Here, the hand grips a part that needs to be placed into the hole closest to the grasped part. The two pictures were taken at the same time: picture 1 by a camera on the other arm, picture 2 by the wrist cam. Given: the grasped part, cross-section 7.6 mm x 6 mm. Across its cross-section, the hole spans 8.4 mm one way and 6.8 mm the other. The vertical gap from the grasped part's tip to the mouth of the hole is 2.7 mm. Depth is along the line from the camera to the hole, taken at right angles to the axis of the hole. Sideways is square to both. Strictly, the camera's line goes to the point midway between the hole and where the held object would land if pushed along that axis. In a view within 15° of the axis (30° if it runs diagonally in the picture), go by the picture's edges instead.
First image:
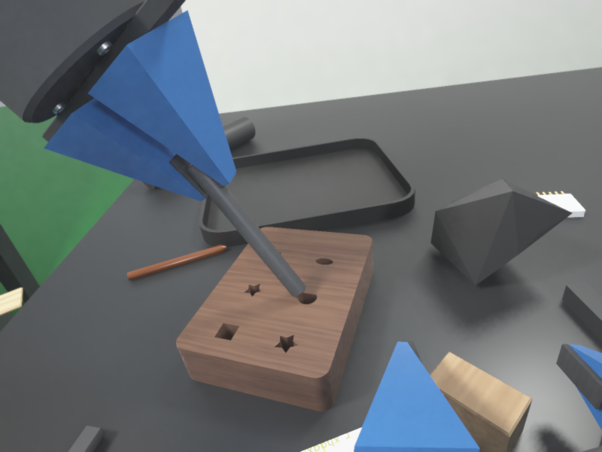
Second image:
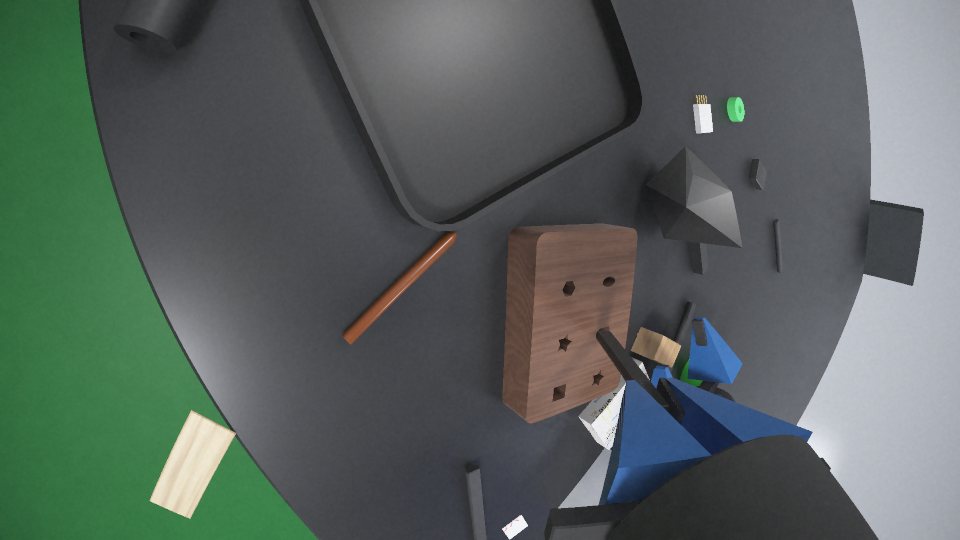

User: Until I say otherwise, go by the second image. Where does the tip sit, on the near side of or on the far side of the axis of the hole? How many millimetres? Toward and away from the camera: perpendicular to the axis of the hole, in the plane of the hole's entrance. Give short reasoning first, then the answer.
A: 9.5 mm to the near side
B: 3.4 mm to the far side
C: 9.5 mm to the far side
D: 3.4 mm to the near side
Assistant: The second image: tip at (603, 334), hole at (603, 332)
The first image: tip at (299, 291), hole at (307, 297)
Let g be the gap along the axis, d the offset away from the second image's camera, and s the offset downward in the second image
s ≈ 1.2 mm
In the second image it looks 0.1 mm out along the axis: 0.79 g + 0.61 d = 0.1
In the first image it looks 3.3 mm out along the axis: 0.74 g - 0.53 d - 0.42 s = 3.3
Solving: g = 2.7 mm, d = -3.4 mm
Answer: D
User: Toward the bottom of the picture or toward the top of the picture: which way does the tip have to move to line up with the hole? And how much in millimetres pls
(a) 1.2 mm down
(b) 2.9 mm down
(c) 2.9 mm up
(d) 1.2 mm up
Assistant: d
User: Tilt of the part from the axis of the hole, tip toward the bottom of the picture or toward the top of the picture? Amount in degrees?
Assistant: up, 13°
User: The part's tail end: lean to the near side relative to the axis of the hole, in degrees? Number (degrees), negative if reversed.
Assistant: 27
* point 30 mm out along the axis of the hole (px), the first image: (298, 241)
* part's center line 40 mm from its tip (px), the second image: (631, 372)
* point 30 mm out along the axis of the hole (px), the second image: (651, 352)
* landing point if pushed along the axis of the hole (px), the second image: (599, 332)
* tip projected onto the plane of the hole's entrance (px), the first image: (300, 295)
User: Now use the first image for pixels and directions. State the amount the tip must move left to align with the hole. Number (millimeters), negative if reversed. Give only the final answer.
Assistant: -3.0
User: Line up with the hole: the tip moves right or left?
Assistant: right
